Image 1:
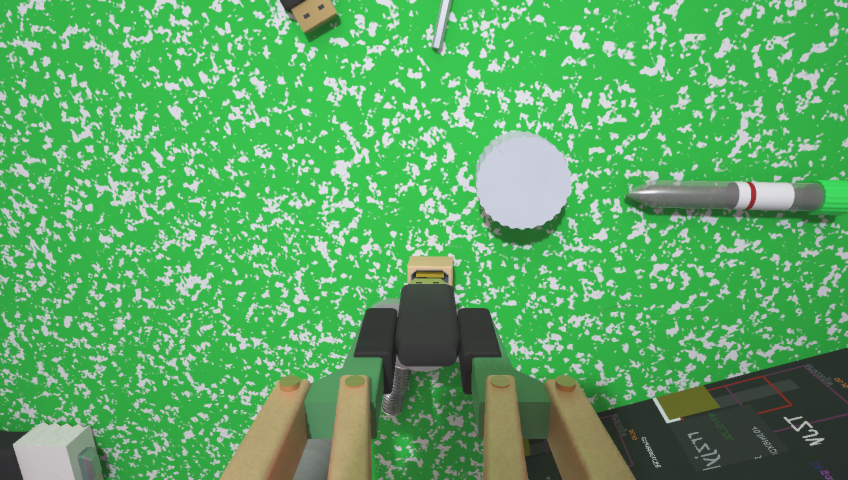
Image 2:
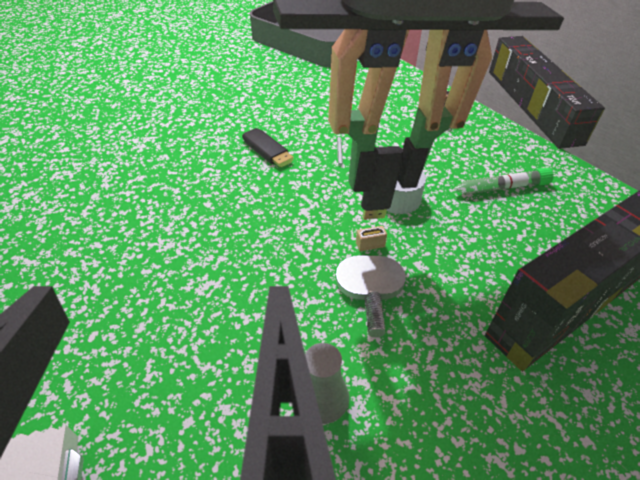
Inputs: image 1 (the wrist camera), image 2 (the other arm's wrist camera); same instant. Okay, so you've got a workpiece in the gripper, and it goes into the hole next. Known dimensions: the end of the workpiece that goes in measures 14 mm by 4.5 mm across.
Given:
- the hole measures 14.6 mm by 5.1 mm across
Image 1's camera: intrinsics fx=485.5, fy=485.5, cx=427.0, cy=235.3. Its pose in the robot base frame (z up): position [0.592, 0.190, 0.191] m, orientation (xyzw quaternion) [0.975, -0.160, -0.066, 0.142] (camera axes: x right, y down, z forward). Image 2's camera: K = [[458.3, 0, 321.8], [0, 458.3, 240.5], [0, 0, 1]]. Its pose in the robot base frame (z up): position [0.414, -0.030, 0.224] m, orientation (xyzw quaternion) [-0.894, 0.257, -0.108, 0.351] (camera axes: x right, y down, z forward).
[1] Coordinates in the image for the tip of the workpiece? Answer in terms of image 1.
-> (427, 283)
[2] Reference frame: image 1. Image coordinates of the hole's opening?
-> (429, 276)
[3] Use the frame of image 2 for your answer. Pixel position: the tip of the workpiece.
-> (373, 216)
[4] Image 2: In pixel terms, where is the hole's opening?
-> (372, 232)
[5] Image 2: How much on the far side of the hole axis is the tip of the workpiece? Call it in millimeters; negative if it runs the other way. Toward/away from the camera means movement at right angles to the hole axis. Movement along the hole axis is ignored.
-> +2
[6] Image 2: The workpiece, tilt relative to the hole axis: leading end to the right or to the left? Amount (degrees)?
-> 4° left
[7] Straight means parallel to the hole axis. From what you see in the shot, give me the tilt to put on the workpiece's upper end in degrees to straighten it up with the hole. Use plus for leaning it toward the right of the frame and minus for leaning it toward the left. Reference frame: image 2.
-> -4°
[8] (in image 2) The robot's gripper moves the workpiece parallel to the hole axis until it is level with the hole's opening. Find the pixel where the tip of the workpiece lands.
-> (371, 230)
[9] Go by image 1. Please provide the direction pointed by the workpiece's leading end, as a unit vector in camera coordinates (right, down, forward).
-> [0.00, -0.30, 0.96]
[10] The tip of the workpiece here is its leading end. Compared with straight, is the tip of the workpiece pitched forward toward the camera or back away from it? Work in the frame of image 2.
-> The tip is pitched forward toward the camera.
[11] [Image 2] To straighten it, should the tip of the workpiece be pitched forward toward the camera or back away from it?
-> The tip should be pitched back away from the camera.
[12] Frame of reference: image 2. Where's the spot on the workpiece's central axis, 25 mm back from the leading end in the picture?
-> (380, 185)
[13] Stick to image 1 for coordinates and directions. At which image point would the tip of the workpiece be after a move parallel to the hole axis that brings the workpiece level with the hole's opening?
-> (430, 272)
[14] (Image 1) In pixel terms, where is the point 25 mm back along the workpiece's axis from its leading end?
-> (427, 313)
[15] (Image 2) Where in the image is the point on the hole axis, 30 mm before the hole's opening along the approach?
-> (376, 197)
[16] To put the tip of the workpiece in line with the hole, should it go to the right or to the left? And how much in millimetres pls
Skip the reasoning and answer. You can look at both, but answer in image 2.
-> 1 mm right
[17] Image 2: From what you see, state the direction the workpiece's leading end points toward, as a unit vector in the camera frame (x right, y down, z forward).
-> [-0.09, 0.70, 0.71]
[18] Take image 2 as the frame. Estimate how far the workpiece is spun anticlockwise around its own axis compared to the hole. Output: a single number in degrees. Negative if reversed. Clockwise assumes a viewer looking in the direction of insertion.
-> -1
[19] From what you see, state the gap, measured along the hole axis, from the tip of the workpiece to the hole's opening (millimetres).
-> 12
